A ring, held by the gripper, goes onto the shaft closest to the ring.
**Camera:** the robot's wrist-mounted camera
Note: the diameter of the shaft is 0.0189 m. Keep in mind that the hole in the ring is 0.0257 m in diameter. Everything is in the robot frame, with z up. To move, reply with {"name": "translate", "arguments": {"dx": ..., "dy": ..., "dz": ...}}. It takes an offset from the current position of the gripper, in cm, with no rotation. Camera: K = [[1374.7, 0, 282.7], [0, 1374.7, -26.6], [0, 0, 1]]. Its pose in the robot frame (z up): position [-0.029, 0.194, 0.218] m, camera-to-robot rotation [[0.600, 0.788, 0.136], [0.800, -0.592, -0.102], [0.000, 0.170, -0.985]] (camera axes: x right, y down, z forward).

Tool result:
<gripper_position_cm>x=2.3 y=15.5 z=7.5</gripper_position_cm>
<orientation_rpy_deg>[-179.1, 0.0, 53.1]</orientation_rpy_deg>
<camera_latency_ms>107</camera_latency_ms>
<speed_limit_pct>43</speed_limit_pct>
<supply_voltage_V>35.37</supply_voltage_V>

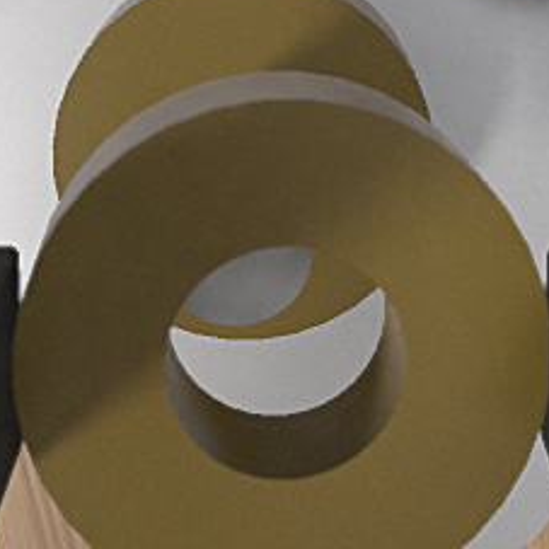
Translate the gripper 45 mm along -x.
{"name": "translate", "arguments": {"dx": -4.5, "dy": 0.0, "dz": 0.0}}
